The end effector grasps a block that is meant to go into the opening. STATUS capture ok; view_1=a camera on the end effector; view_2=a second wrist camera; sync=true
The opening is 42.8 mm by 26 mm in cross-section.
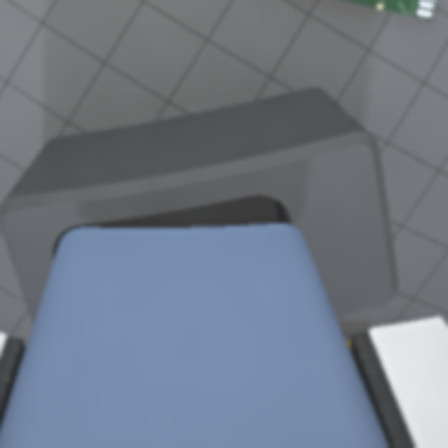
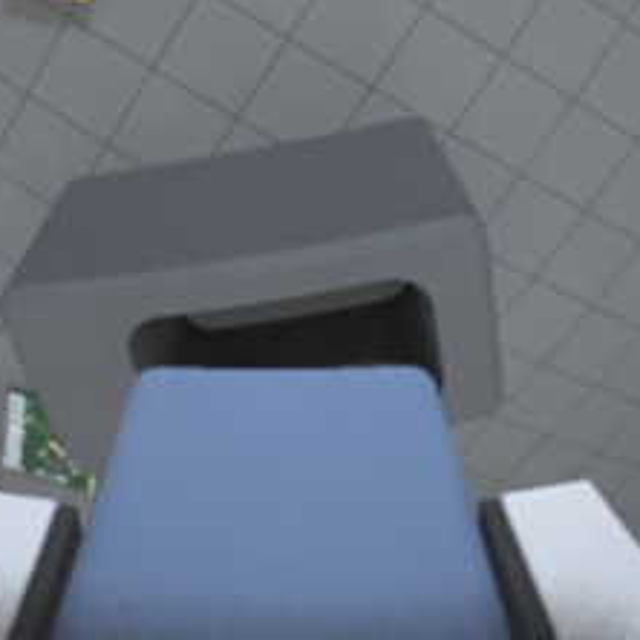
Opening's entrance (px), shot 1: (178, 274)
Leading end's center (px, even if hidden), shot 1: (183, 282)
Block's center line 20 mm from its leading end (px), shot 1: (186, 361)
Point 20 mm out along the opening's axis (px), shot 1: (178, 336)
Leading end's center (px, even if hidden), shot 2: (284, 434)
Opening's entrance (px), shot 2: (288, 372)
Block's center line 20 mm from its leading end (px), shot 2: (282, 538)
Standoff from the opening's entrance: 9.2 mm
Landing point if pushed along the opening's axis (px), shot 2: (283, 391)
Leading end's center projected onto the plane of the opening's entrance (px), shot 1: (183, 257)
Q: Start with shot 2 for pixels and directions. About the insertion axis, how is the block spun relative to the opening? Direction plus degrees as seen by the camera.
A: CW 11°
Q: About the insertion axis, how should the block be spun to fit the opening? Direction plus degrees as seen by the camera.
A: CCW 11°
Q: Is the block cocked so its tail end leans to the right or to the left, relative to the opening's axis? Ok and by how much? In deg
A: 1 degree left
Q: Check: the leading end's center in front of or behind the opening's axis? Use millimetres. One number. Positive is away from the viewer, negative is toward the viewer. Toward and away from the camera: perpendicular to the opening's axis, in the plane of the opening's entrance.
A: 3.6
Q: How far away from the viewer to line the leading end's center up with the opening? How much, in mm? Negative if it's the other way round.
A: -3.6
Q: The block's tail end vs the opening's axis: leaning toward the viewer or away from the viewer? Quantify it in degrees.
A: 5 degrees toward
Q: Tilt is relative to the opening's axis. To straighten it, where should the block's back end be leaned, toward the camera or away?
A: It should be leaned away from the camera.
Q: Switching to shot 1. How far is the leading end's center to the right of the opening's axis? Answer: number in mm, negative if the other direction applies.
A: 0.7
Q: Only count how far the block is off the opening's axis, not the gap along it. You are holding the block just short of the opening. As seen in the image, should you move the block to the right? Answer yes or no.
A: No
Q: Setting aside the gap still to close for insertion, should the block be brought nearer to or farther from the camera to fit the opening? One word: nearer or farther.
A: farther
